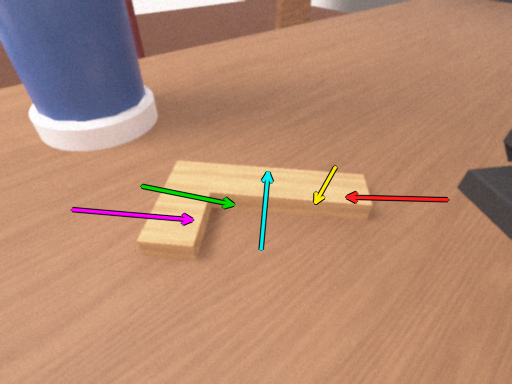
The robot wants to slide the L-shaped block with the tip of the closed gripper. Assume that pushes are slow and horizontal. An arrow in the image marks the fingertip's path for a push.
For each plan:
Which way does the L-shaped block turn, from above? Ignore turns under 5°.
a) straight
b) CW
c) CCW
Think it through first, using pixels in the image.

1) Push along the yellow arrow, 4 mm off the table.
Center of mass: (247, 196)
Path: (335, 167) to (315, 202)
Looking along the push, its line passes 36 mm left of the center of mass.
Pushing on the left turns it clockwise.
Answer: b
